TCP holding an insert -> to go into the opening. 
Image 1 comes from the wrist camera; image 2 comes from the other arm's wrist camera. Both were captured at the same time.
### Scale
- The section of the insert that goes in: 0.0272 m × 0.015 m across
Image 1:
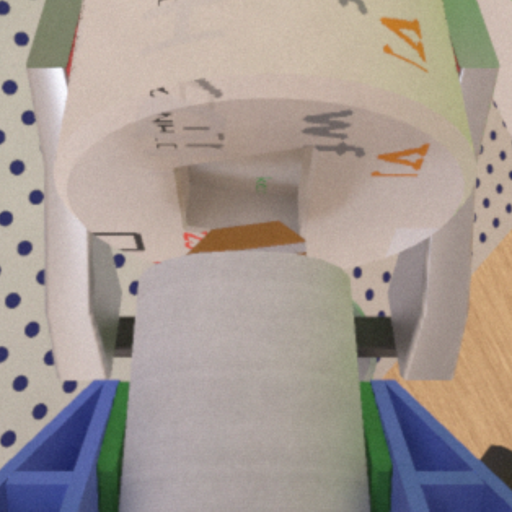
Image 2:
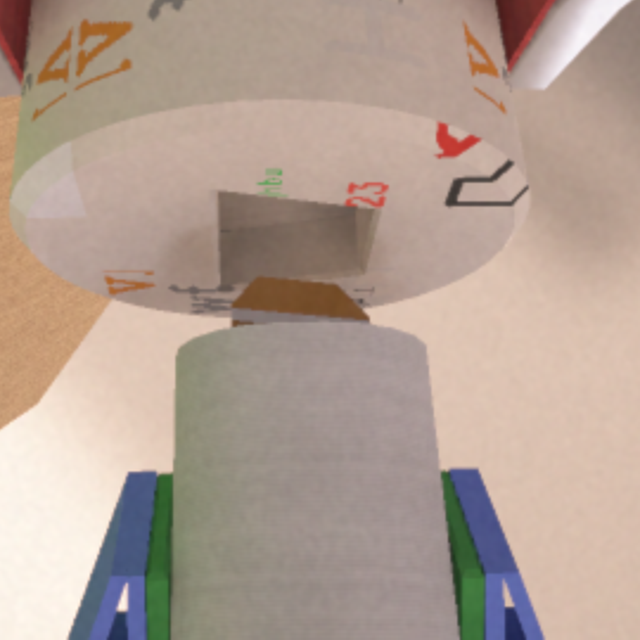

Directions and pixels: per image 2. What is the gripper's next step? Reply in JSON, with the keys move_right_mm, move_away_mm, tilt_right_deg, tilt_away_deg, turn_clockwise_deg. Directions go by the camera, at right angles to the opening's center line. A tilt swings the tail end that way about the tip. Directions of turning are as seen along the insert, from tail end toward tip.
{"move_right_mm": 0.0, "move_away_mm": 0.0, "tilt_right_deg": 0, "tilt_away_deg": 0, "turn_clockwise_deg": 0}
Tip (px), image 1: (244, 245)
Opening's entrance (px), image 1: (244, 201)
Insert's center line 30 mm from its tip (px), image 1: (244, 483)
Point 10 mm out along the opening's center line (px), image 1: (244, 266)
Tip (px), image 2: (295, 300)
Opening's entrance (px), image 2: (292, 245)
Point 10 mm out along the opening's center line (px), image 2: (296, 327)
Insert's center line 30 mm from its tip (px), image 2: (308, 588)
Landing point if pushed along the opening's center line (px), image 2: (292, 245)
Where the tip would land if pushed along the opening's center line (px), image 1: (244, 201)
